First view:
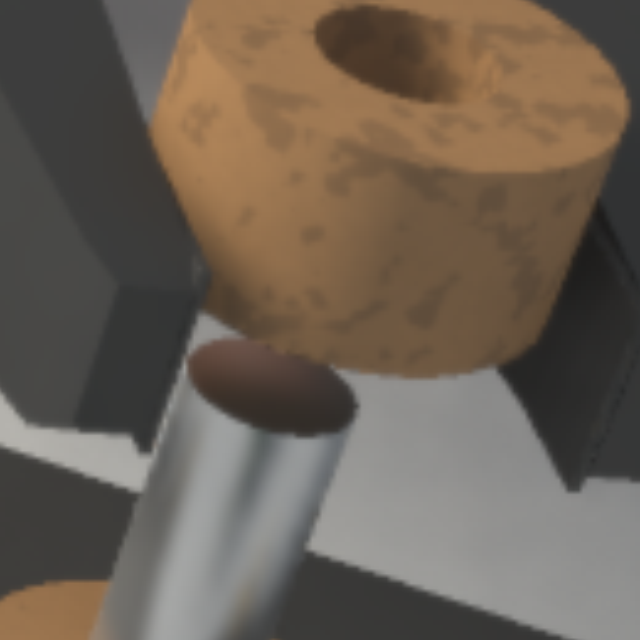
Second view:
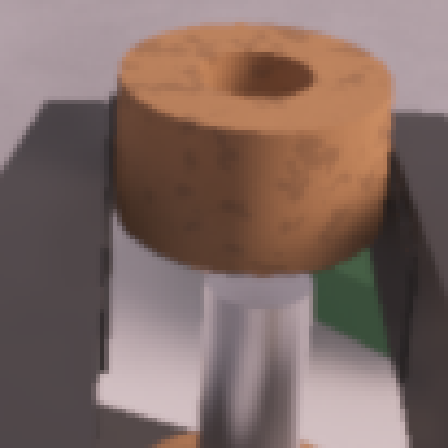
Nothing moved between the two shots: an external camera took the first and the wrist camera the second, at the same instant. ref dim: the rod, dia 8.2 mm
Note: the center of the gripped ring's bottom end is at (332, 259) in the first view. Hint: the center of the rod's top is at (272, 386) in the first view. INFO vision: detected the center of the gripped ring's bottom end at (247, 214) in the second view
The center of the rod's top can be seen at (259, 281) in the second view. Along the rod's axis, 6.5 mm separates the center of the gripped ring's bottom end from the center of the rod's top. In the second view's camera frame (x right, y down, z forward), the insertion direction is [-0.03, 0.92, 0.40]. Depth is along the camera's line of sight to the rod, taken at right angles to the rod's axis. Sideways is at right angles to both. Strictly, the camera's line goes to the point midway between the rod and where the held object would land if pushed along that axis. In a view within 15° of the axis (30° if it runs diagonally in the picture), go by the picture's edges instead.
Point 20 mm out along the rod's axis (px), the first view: (403, 26)
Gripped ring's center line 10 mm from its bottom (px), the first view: (399, 78)
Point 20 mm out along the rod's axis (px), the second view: (275, 38)
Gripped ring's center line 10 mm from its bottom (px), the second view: (255, 90)
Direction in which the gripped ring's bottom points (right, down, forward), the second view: [-0.03, 0.92, 0.40]
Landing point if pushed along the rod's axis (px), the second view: (242, 290)
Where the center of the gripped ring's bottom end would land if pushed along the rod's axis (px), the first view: (291, 371)
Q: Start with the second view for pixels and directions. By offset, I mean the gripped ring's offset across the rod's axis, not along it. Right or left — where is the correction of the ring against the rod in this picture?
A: Right
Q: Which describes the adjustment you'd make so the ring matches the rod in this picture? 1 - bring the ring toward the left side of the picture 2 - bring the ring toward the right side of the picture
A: 2
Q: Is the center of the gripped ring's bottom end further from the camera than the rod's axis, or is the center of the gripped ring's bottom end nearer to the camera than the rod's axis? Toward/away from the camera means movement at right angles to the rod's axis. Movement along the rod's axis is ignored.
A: Nearer
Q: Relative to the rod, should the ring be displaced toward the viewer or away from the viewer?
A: Away from the viewer
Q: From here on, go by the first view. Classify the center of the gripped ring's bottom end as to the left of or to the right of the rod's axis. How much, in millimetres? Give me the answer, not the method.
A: Right, 0.6 mm
